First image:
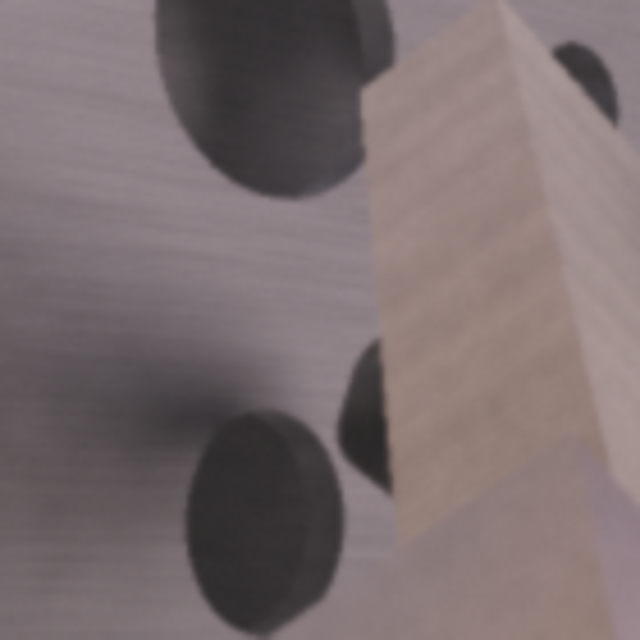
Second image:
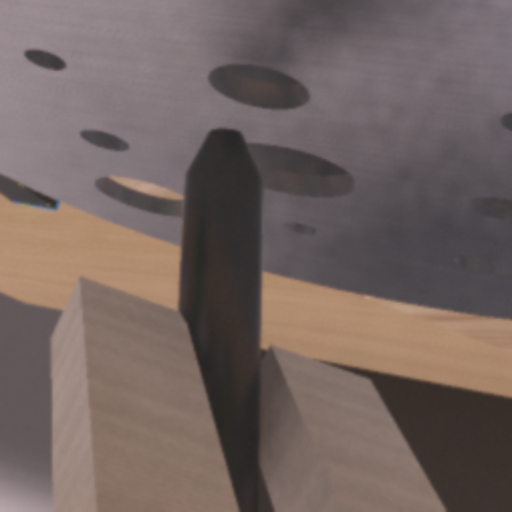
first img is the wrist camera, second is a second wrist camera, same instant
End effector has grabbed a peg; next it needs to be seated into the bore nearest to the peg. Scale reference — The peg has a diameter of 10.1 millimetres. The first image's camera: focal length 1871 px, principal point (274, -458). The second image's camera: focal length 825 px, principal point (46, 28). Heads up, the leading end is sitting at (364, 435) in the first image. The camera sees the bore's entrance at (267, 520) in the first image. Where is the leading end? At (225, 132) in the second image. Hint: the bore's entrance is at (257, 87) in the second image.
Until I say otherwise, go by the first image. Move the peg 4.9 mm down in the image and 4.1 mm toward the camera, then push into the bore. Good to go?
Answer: No. Swing the peg's rear end 9° down in the image and 8° away from the camera, pivoting on its leading end. Then make that move, and slide it straight in.
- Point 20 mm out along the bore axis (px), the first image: (489, 529)
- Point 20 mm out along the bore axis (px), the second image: (225, 241)
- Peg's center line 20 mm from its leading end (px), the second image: (219, 292)
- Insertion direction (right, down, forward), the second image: [0.29, -0.87, 0.41]
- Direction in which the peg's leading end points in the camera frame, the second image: [0.11, -0.94, 0.34]
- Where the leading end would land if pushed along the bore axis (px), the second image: (232, 100)
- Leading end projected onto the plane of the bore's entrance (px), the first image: (317, 436)
